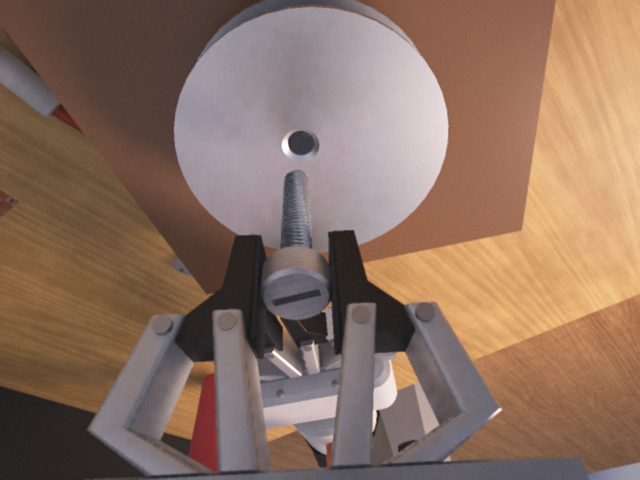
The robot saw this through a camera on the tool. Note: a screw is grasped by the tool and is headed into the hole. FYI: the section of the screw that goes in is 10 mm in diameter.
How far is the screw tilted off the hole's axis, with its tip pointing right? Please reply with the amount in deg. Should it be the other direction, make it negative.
0
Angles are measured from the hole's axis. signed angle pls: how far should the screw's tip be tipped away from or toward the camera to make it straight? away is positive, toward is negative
-7°
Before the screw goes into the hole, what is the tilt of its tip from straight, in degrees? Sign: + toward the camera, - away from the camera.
-7°
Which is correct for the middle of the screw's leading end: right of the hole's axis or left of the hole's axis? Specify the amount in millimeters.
1.7 mm left
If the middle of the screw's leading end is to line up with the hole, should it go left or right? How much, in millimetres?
1.7 mm right
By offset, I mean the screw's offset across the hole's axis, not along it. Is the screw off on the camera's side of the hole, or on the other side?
the other side
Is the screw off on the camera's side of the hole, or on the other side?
the other side
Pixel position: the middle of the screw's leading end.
(296, 180)
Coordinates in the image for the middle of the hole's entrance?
(300, 145)
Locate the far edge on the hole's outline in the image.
(300, 157)
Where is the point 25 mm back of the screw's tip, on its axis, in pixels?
(296, 214)
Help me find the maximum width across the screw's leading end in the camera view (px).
24
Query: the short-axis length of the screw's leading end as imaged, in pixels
21
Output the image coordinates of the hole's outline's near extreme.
(301, 132)
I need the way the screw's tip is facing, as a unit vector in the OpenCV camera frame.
[-0.05, -0.60, 0.80]
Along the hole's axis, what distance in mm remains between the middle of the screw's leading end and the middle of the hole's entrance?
17.7 mm
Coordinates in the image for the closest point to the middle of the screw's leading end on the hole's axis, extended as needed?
(300, 168)
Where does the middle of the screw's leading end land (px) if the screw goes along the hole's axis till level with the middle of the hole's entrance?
(296, 156)
